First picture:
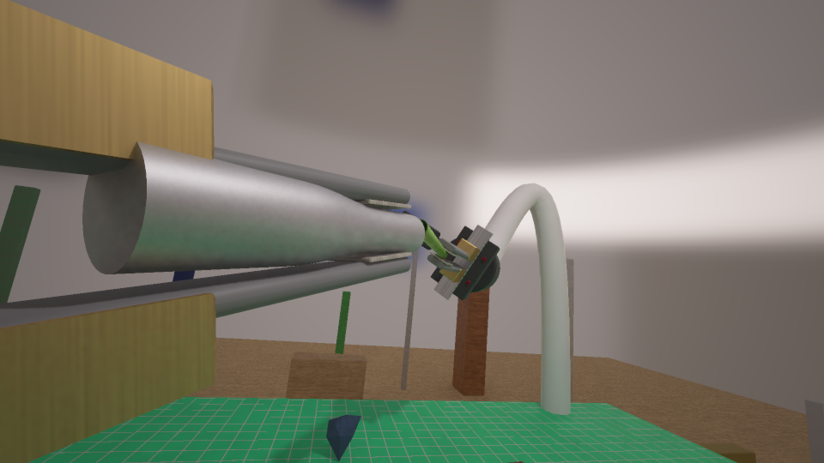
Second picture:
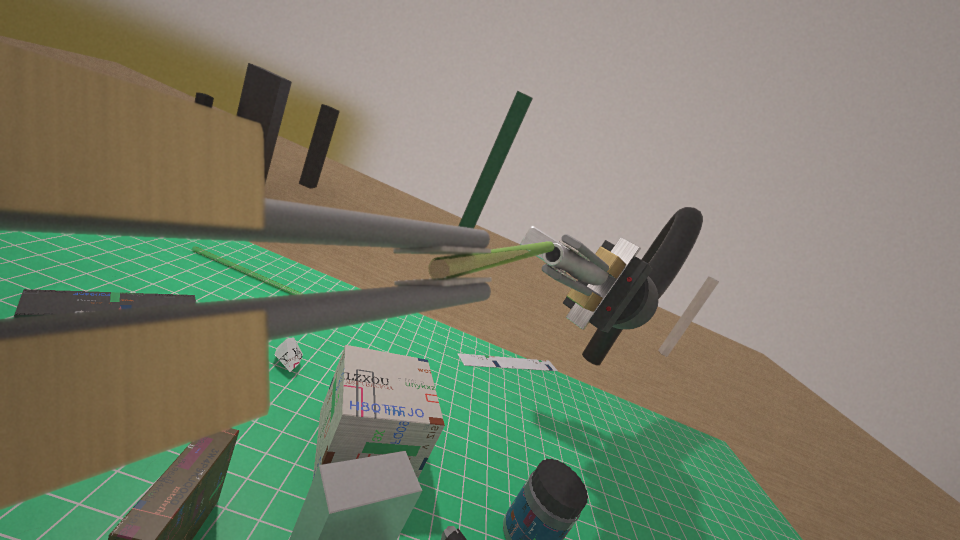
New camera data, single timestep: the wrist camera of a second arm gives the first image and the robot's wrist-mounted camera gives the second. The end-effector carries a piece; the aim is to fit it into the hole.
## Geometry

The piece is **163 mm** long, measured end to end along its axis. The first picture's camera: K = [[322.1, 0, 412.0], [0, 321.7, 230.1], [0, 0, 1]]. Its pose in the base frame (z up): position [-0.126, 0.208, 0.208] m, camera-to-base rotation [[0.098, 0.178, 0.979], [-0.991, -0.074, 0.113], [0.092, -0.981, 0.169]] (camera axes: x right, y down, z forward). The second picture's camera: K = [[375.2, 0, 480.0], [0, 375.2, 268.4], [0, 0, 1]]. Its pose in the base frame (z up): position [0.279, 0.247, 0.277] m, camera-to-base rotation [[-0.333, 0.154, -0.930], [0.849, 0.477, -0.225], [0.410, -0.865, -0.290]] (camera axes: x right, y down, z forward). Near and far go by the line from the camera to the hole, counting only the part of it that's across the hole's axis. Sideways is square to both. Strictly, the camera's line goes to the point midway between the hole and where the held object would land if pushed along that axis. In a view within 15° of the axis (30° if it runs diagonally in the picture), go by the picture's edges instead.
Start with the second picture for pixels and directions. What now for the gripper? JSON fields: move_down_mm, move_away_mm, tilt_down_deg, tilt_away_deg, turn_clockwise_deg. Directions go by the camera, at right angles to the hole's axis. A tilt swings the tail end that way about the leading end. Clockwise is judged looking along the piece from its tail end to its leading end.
{"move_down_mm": 3.7, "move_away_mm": 0.3, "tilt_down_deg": -7, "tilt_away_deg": 18, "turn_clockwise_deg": 0}
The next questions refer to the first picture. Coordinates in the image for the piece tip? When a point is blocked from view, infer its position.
(420, 227)
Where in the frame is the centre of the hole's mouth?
(408, 234)
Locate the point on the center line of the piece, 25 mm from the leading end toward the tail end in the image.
(426, 234)
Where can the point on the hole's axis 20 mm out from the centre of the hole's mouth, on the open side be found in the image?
(428, 236)
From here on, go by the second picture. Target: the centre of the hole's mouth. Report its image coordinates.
(552, 254)
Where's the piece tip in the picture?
(549, 246)
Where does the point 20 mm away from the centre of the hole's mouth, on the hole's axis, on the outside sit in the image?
(540, 248)
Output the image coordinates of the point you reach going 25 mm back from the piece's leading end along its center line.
(541, 248)
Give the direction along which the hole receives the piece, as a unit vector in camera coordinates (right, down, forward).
[0.57, 0.15, 0.81]
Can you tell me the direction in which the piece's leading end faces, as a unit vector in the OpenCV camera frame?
[0.37, -0.10, 0.92]
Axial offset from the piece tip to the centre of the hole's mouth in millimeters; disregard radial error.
11 mm
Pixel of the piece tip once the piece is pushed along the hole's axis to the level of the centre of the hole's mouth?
(555, 249)
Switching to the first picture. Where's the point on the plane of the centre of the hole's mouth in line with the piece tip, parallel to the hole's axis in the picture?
(408, 225)
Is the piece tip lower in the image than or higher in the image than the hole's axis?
higher
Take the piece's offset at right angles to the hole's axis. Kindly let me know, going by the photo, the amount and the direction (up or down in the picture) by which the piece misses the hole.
Up, 4 mm
